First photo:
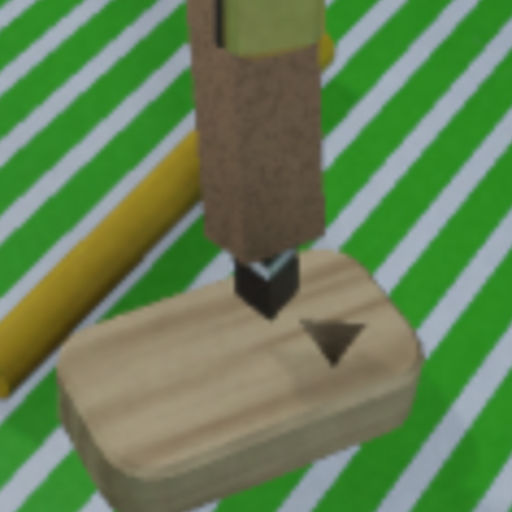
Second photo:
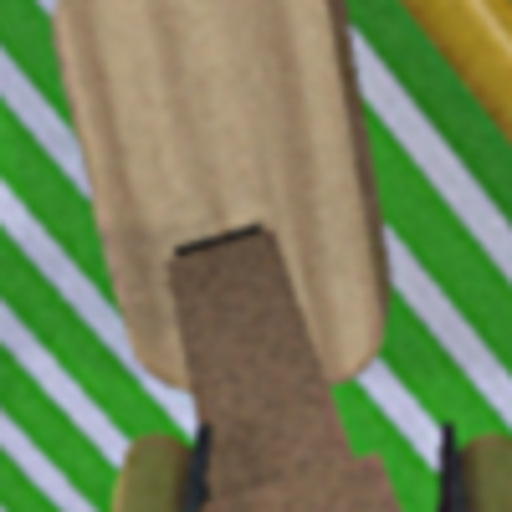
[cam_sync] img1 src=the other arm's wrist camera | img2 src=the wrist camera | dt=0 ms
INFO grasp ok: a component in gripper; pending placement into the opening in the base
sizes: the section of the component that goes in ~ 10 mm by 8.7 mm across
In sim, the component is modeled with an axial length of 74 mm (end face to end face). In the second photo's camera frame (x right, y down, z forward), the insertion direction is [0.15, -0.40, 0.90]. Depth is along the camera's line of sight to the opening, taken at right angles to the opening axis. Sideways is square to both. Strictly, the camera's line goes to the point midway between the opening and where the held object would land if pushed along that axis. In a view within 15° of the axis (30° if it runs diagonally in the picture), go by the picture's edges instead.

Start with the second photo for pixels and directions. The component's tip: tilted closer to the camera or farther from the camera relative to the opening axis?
farther
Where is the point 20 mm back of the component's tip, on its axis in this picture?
(247, 342)
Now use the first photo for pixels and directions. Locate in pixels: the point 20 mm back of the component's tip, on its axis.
(262, 187)
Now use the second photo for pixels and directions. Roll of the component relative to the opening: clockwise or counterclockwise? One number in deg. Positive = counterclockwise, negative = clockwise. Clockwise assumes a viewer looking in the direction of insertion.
4
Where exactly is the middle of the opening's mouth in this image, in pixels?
(215, 303)
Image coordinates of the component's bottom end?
(224, 255)
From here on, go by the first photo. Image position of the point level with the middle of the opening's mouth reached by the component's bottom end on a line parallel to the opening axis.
(264, 335)
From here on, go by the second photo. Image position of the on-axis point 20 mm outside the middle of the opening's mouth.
(176, 394)
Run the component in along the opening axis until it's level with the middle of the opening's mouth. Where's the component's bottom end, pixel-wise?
(237, 225)
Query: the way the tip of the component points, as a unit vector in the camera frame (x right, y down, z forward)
[-0.17, -0.37, 0.91]
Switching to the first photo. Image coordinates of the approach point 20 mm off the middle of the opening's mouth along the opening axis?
(349, 248)
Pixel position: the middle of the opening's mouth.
(333, 335)
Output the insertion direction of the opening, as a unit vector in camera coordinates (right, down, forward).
[-0.01, 0.65, 0.76]
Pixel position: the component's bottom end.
(268, 303)
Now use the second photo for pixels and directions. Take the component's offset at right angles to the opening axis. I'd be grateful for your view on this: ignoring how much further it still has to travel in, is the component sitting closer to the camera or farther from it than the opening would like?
closer
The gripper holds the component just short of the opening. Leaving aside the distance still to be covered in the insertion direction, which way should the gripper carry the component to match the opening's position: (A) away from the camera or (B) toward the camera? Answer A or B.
A
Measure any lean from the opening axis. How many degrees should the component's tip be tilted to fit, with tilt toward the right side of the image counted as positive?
16°
